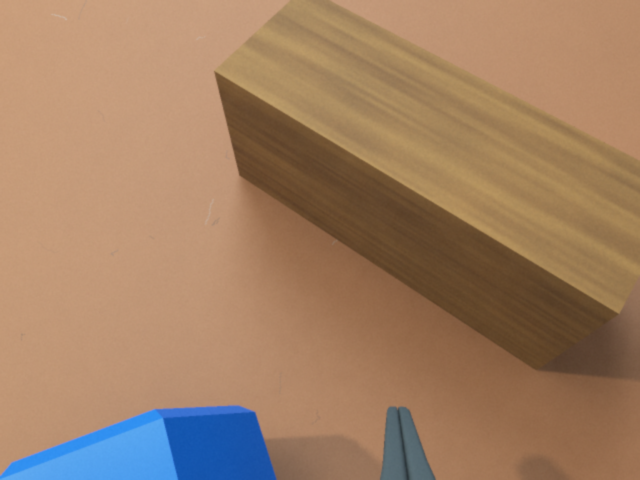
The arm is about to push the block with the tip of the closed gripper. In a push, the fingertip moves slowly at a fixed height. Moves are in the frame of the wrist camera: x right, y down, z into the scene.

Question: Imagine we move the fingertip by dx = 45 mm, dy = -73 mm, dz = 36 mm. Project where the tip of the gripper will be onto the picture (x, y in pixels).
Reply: (537, 118)

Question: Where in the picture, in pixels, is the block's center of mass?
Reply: (420, 179)

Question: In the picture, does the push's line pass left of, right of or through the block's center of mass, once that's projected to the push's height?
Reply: Right of it

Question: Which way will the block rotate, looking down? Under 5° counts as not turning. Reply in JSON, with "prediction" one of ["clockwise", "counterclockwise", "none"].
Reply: {"prediction": "counterclockwise"}

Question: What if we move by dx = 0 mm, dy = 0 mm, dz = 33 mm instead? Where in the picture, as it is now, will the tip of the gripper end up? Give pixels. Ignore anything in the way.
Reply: (380, 377)
